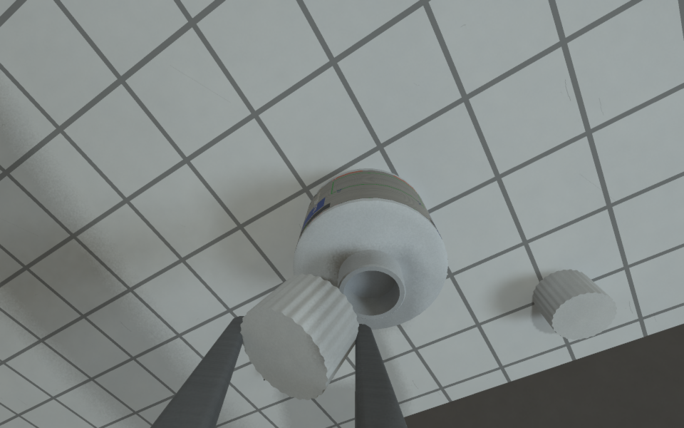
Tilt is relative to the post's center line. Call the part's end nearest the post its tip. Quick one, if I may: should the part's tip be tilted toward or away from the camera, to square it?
Toward

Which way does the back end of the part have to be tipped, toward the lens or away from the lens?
Away from the lens

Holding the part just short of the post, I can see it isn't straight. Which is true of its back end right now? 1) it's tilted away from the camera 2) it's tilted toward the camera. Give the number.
2

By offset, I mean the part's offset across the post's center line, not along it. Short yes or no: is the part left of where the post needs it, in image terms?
Yes

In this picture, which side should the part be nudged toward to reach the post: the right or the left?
It should be nudged toward the right.

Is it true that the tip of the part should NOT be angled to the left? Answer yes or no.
no

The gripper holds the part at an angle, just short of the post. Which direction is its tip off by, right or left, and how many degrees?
Right, 26 degrees

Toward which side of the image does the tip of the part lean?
Right
